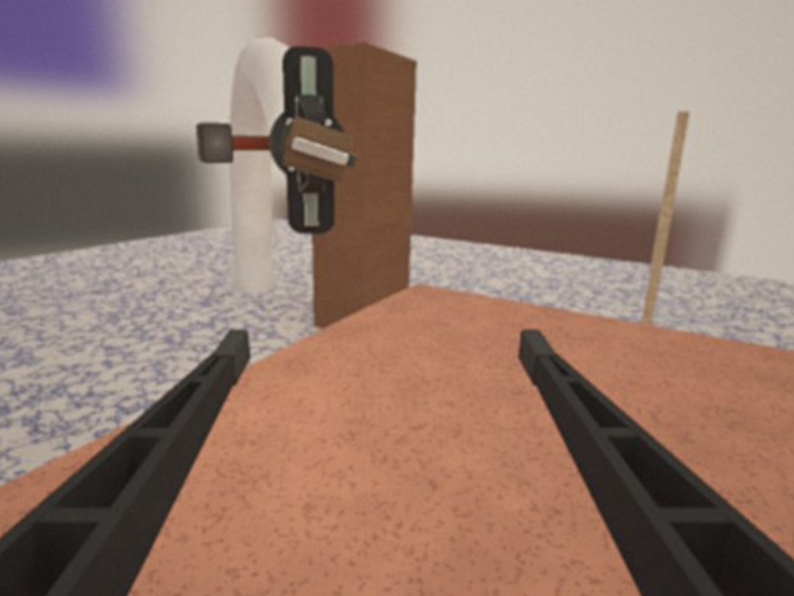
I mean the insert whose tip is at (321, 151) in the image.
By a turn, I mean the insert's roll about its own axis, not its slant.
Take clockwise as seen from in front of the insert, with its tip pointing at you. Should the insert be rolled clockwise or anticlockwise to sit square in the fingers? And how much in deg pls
Anticlockwise, 17°
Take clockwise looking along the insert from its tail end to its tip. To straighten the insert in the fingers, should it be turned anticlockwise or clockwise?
Clockwise
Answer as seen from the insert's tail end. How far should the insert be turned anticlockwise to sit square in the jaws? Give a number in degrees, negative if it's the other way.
-17
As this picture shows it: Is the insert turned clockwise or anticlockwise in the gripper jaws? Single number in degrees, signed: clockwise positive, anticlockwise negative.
17
